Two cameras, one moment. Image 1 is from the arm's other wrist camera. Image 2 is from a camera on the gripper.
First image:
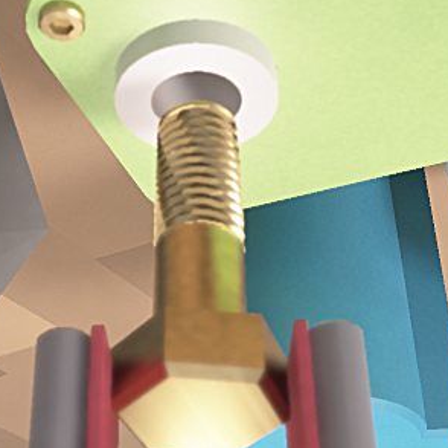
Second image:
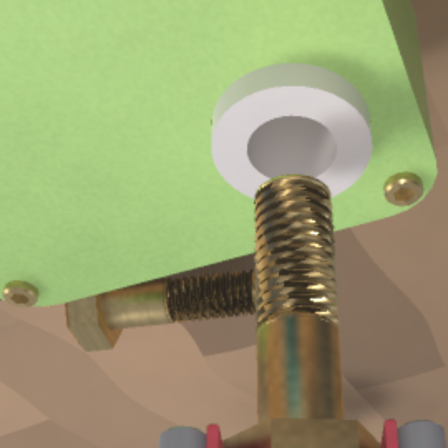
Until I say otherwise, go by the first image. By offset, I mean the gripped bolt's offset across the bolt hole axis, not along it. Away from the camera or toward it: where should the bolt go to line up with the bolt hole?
Away from it
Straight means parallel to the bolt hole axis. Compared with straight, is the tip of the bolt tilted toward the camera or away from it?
The tip is tilted 8° away from the camera.
